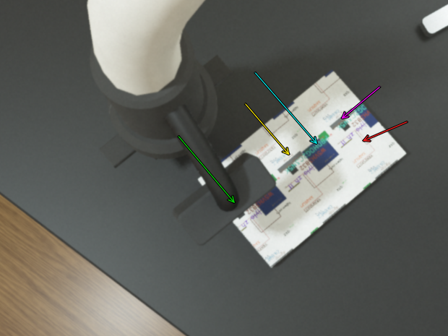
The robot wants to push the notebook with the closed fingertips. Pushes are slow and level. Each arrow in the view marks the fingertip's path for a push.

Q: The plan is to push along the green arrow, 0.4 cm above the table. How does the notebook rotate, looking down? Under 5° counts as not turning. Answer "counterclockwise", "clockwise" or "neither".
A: counterclockwise
